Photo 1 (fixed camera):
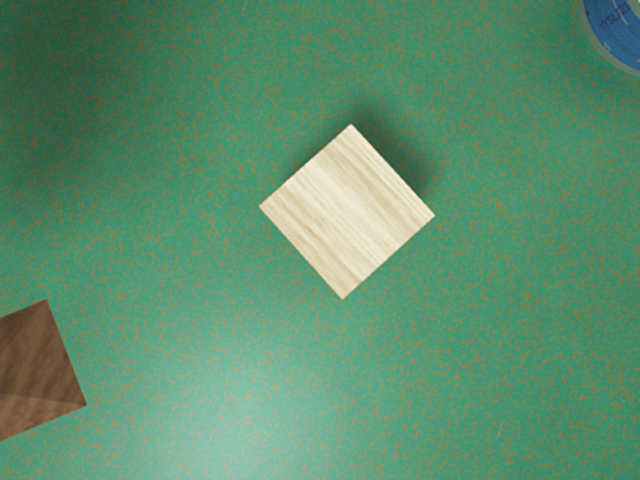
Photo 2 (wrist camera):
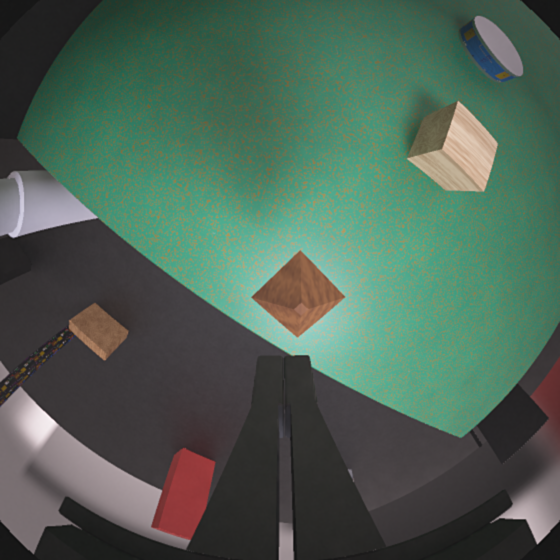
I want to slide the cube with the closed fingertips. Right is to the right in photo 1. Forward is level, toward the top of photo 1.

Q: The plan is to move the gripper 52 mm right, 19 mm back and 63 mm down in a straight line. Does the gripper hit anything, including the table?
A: No
